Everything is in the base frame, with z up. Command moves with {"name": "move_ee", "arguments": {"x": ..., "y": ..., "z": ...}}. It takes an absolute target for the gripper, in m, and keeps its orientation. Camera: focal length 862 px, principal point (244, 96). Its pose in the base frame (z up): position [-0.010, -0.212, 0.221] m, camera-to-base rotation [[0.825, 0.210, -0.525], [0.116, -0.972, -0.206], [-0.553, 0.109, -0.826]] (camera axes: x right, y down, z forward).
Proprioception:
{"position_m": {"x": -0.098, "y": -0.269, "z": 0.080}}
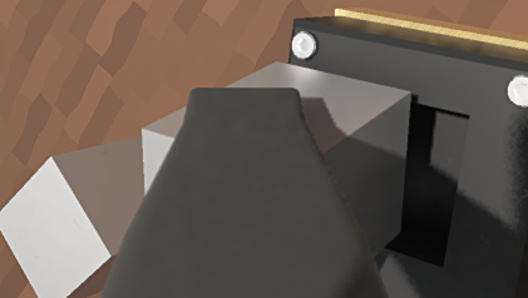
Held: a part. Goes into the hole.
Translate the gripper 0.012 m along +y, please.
{"name": "move_ee", "arguments": {"x": -0.098, "y": -0.257, "z": 0.080}}
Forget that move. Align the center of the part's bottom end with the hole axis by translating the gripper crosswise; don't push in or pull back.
{"name": "move_ee", "arguments": {"x": -0.087, "y": -0.273, "z": 0.080}}
